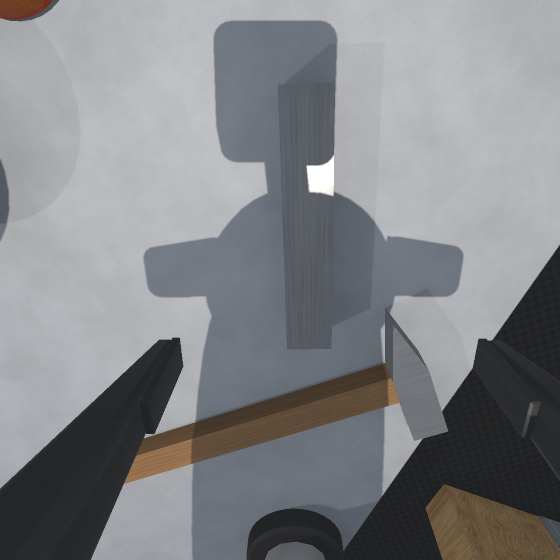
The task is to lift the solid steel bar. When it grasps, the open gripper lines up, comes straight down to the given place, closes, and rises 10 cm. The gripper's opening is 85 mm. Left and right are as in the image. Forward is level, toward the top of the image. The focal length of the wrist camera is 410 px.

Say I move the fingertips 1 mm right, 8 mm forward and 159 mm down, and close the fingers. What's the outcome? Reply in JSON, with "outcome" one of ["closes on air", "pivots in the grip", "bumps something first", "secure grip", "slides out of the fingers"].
{"outcome": "secure grip"}

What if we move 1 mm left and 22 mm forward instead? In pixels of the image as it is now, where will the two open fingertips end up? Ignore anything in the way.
(169, 283) and (484, 282)

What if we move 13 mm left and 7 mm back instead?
(139, 371) and (424, 372)

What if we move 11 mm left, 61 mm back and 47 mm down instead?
(195, 411) and (382, 412)

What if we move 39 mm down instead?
(207, 297) and (432, 297)

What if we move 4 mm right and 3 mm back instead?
(196, 360) and (486, 361)

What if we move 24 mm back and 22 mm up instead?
(169, 473) and (492, 477)
